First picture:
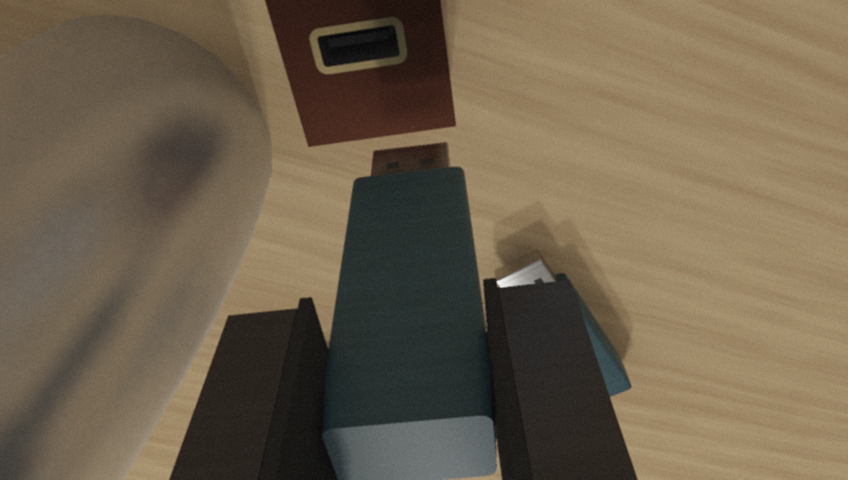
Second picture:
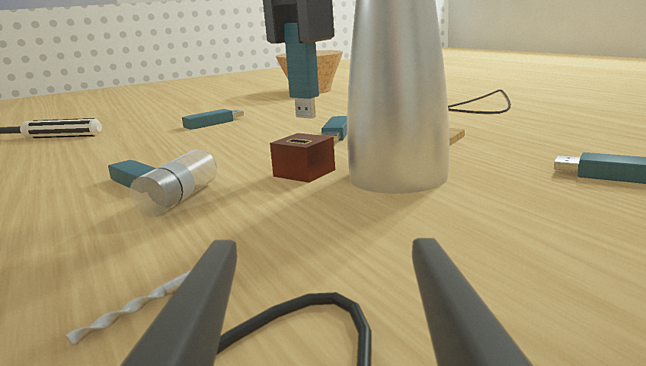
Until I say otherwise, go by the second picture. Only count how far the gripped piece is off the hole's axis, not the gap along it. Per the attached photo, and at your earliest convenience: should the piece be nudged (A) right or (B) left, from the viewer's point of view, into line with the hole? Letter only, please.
B

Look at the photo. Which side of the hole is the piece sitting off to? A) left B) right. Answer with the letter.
B

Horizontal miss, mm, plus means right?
5 mm

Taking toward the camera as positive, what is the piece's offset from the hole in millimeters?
-16 mm

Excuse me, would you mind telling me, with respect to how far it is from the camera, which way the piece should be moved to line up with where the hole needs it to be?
Nearer the camera
